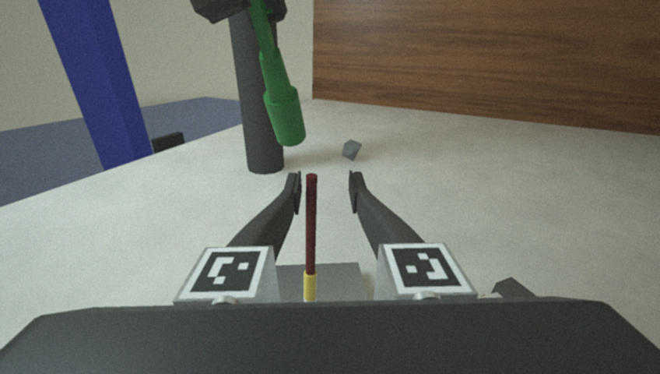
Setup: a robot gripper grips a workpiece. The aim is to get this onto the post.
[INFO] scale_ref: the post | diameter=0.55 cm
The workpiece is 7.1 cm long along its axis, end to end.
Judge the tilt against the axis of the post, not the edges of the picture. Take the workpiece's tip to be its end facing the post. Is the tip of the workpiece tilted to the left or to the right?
The tip is tilted to the right.
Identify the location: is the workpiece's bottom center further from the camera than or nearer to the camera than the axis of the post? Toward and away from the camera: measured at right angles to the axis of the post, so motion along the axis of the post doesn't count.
further
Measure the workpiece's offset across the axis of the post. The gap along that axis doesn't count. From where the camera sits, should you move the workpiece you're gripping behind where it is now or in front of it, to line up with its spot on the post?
In front
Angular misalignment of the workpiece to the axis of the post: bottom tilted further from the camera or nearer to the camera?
further
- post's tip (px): [311, 175]
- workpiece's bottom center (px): [291, 136]
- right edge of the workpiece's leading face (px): [306, 134]
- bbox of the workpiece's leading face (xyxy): [277, 126, 306, 147]
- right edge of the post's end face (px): [317, 175]
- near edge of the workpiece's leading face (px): [292, 147]
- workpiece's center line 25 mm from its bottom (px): [278, 85]
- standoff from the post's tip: 0.018 m
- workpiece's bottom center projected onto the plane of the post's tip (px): [292, 173]
